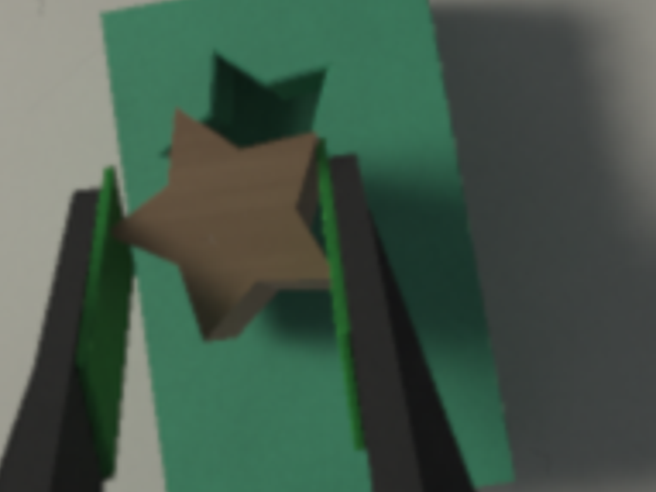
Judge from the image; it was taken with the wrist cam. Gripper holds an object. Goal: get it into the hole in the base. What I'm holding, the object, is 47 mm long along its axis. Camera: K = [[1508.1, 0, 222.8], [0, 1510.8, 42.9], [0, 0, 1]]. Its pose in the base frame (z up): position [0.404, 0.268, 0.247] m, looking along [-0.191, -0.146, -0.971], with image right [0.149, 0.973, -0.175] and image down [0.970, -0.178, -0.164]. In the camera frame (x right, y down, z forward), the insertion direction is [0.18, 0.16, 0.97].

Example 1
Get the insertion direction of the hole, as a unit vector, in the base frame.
[0.00, 0.00, -1.00]
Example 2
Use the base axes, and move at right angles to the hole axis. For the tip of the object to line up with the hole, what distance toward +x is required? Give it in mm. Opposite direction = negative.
-15.0
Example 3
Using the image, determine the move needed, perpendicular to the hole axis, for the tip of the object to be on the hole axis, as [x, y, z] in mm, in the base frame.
[-15.0, 2.2, 0.0]
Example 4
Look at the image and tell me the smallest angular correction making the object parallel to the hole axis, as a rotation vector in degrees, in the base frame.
[5, 0, 0]
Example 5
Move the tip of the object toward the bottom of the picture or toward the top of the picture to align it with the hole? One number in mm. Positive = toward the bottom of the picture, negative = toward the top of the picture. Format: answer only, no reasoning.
-15.1
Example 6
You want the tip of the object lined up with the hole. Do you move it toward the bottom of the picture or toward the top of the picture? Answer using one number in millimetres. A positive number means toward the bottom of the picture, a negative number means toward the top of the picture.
-15.1
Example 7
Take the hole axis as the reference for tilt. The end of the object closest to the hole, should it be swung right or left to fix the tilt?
It should be swung right.
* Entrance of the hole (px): [259, 137]
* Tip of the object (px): [255, 240]
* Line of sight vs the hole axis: 11 deg
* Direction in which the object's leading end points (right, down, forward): [0.09, 0.18, 0.98]
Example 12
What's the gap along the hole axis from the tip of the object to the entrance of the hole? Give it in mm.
Can't tell exactly when looking along the axis: about 0 to 16 mm. A side view would help.
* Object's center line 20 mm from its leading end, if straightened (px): [231, 234]
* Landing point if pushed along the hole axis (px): [260, 241]
